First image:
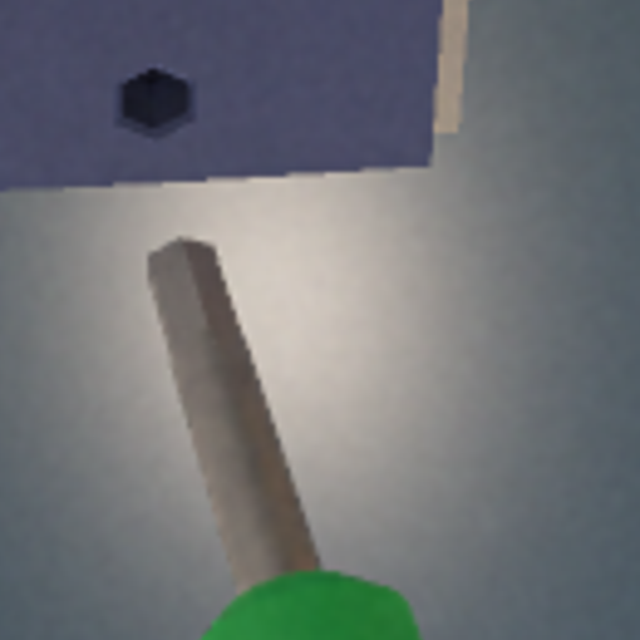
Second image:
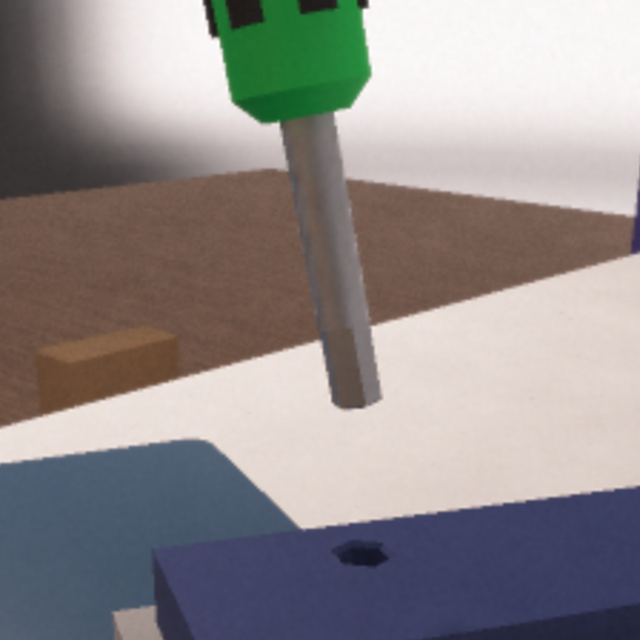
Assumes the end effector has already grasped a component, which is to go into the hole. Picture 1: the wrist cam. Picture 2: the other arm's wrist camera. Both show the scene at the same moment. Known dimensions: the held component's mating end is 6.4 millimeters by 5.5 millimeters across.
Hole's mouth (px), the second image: x=363, y=553
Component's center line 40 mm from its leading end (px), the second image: x=296, y=62

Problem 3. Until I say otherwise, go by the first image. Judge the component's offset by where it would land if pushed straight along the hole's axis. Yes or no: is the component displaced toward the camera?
No

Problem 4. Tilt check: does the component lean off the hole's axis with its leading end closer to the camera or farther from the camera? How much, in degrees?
Closer, 8 degrees
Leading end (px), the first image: x=179, y=258
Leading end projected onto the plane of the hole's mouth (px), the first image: x=164, y=109
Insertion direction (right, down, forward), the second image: [-0.01, 0.91, 0.41]
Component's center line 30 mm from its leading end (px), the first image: x=273, y=560
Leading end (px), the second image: x=357, y=403

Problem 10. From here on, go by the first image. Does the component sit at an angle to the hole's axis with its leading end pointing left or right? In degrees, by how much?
Left, 9 degrees
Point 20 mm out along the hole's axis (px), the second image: x=366, y=407
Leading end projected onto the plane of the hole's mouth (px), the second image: x=354, y=551
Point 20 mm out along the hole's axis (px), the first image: x=168, y=249
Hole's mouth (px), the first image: x=154, y=103
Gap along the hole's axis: 20.3 mm

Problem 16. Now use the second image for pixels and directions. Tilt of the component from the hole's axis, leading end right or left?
Right
